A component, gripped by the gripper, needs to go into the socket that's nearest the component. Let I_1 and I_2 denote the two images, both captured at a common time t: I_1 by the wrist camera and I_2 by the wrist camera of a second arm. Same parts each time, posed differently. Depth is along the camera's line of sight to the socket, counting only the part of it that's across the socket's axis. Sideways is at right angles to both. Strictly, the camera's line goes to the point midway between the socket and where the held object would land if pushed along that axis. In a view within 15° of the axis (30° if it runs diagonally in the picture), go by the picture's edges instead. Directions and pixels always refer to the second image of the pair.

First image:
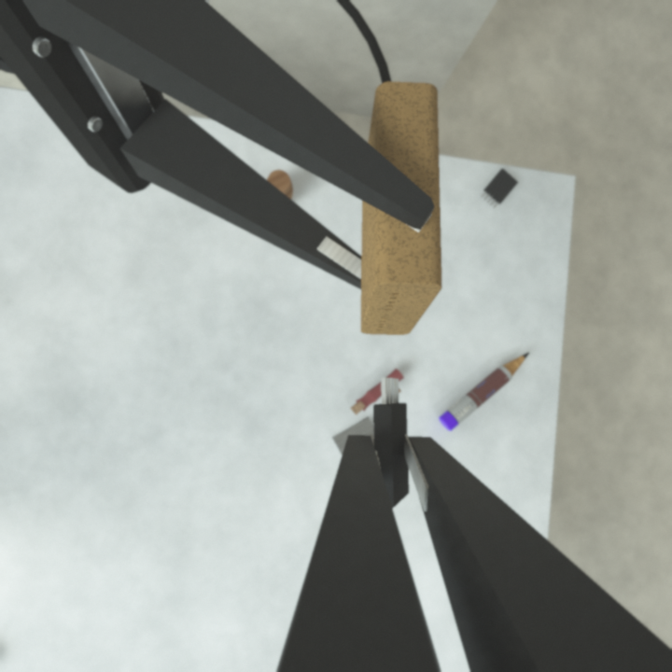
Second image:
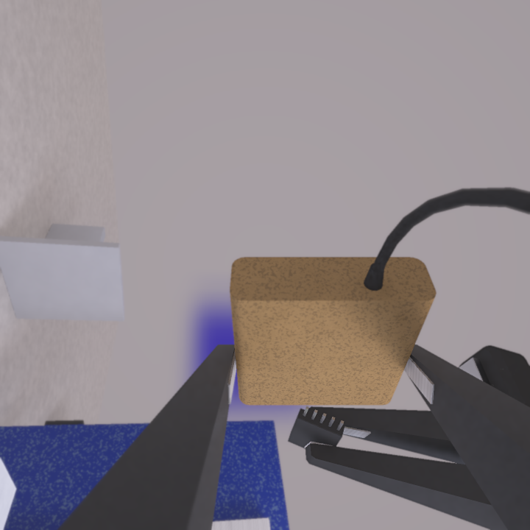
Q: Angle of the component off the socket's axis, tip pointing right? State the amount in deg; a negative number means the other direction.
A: +7

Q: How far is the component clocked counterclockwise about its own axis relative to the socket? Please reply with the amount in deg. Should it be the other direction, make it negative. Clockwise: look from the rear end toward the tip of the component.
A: +21
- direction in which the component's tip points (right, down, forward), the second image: [0.12, -0.69, -0.72]
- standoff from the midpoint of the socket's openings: 19 mm

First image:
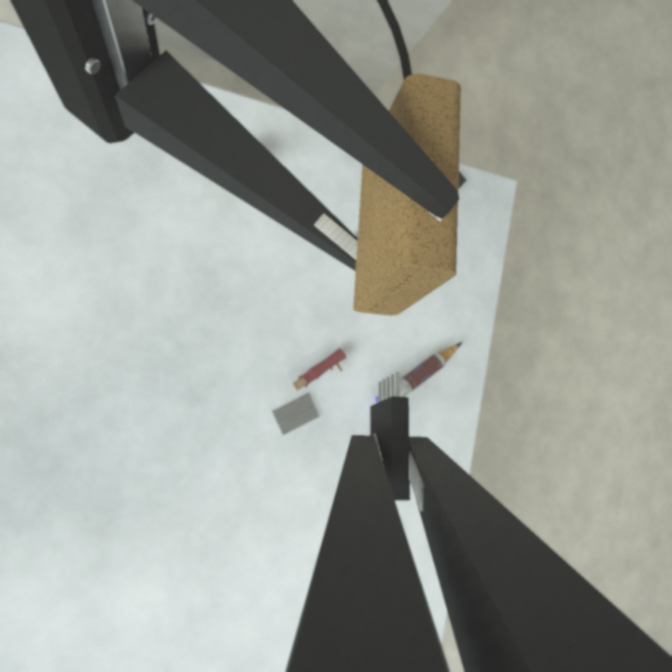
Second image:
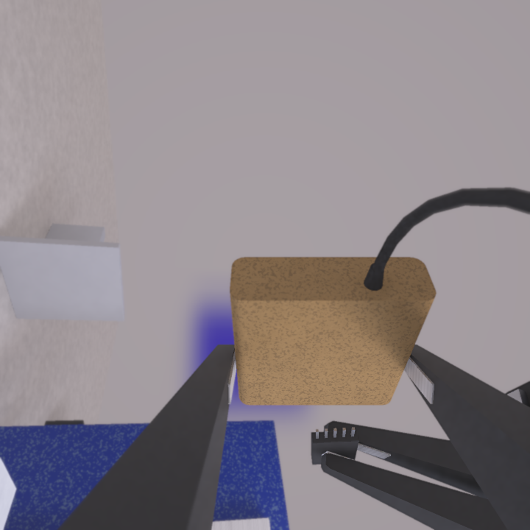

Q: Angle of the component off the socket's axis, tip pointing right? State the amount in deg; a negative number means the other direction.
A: -4

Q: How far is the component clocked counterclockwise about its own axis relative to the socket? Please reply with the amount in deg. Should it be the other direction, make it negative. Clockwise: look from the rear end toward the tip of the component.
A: -1

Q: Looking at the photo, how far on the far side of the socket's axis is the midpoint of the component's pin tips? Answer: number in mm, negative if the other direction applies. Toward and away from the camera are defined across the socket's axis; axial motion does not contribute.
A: -2
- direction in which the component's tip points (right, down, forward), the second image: [-0.08, -0.70, -0.71]
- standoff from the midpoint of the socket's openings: 26 mm

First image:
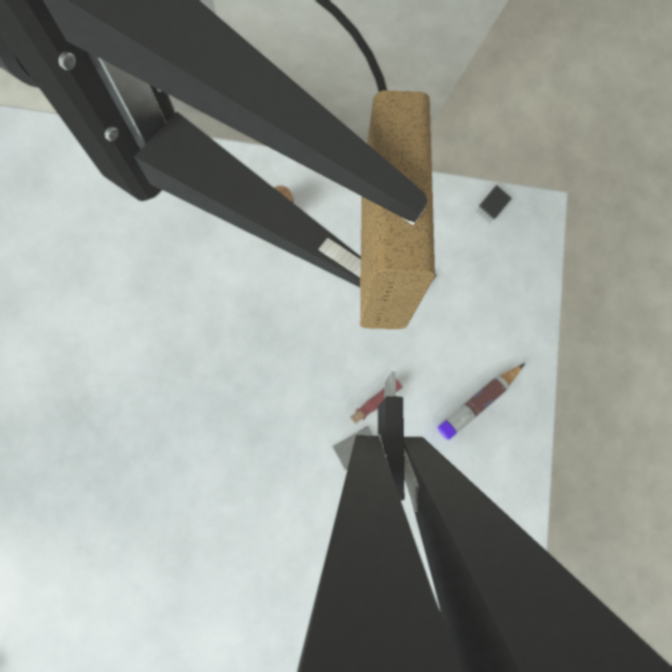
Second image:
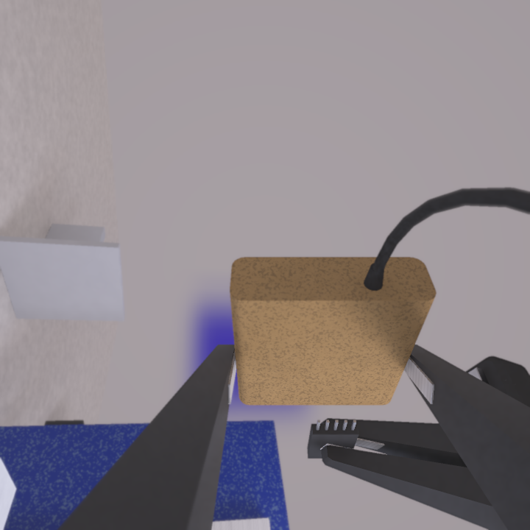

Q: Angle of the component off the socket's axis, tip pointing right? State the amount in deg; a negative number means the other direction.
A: 0

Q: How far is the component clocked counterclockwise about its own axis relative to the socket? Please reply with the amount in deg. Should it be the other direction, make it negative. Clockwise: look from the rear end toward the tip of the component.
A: 0

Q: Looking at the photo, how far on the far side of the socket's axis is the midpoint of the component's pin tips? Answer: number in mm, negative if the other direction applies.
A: 0
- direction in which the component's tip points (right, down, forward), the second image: [0.00, -0.72, -0.69]
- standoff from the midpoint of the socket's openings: 24 mm

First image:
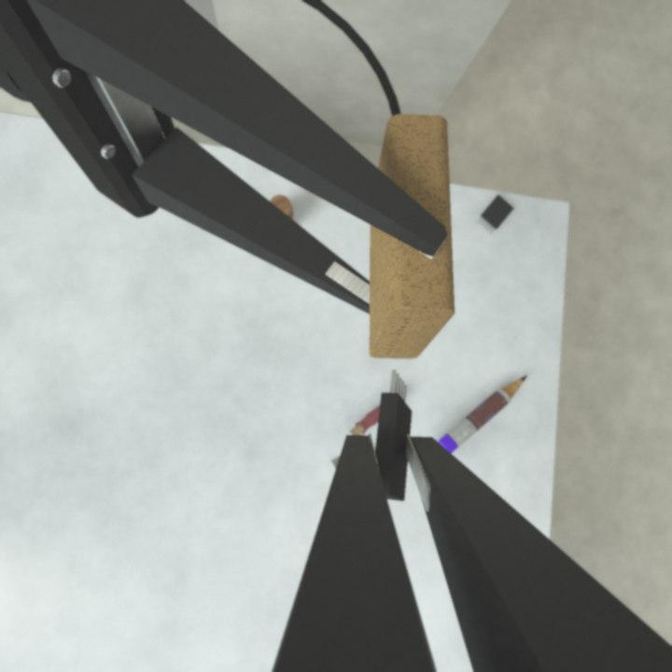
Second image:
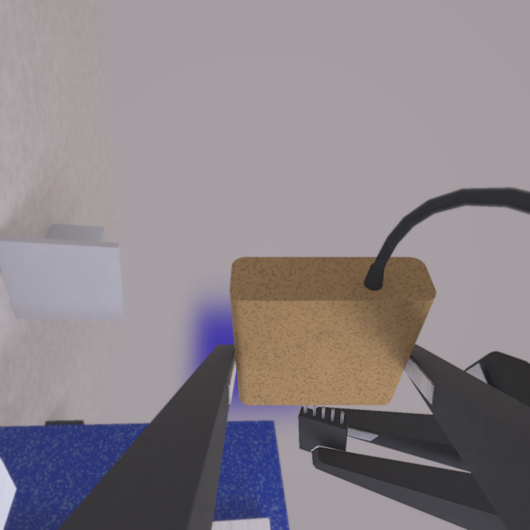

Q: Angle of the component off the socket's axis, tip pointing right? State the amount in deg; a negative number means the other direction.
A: -6

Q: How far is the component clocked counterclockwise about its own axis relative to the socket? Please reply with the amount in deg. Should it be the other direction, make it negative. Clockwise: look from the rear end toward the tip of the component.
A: +21

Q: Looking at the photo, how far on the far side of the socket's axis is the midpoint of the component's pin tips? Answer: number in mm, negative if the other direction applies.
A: -2
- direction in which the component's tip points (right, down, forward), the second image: [-0.07, -0.79, -0.60]
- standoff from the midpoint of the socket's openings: 12 mm

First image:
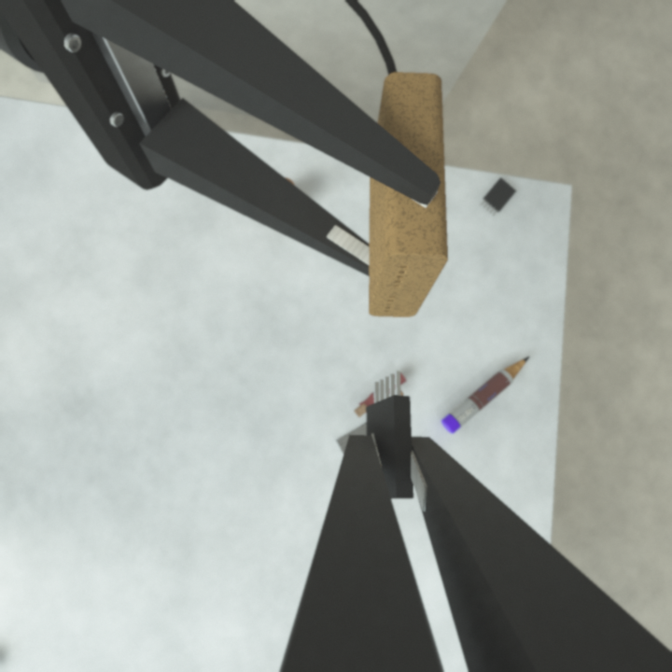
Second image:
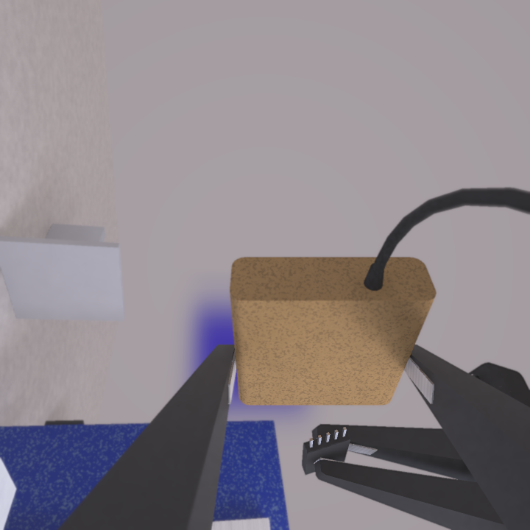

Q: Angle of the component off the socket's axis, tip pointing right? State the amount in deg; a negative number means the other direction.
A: -2

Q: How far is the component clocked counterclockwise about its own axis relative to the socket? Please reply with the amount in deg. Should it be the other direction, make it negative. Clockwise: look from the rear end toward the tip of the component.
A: -17

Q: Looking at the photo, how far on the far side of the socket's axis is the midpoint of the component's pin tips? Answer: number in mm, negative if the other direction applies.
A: -4
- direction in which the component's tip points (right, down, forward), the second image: [-0.04, -0.71, -0.70]
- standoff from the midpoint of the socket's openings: 27 mm
